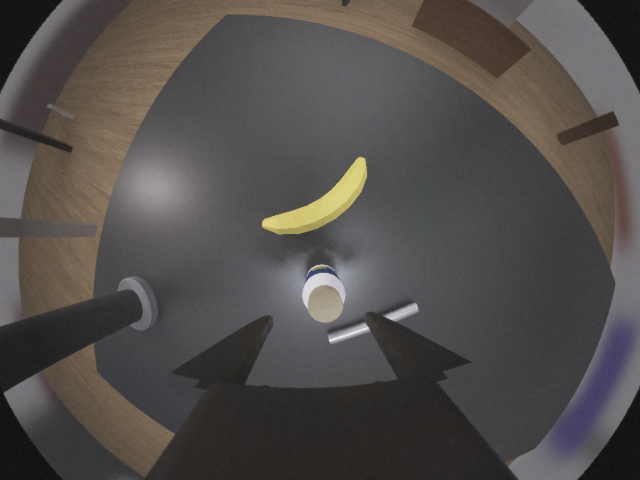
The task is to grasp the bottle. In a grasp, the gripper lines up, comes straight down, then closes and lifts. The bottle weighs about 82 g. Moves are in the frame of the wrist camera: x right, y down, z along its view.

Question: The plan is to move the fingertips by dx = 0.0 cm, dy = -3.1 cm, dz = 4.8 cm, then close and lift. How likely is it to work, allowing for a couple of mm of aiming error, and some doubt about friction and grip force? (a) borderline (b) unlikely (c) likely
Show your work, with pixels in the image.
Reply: Open fingertips: [283, 267] and [354, 264]
Their height above the table: 8.6 cm
Way in: clear.
Between the pads: nothing. They close 1.0 cm to the side of it.
Answer: b

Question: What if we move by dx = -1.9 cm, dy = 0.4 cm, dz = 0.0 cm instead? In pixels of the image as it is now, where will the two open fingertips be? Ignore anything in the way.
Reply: [247, 324] and [336, 324]

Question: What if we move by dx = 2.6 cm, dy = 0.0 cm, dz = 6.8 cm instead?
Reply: [314, 296] and [376, 293]

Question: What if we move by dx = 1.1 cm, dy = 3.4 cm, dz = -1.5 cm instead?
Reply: [288, 374] and [381, 368]

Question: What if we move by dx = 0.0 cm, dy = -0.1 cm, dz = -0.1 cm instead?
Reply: [272, 319] and [364, 316]

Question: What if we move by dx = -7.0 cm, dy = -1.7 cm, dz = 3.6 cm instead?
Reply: [205, 282] and [271, 283]

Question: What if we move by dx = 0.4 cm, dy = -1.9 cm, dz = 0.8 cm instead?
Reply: [279, 290] and [368, 287]

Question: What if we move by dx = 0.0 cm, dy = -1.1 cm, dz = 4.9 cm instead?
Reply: [284, 289] and [354, 287]

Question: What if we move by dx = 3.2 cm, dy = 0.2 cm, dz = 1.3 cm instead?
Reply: [320, 317] and [401, 311]
